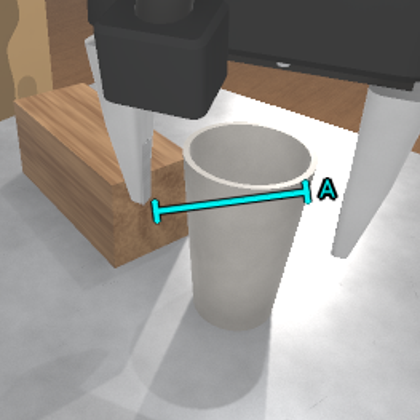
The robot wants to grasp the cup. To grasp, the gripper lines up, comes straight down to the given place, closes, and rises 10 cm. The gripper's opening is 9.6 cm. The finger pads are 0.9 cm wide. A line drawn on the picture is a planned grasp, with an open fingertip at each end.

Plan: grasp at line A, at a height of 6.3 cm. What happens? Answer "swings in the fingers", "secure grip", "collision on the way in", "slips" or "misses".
secure grip
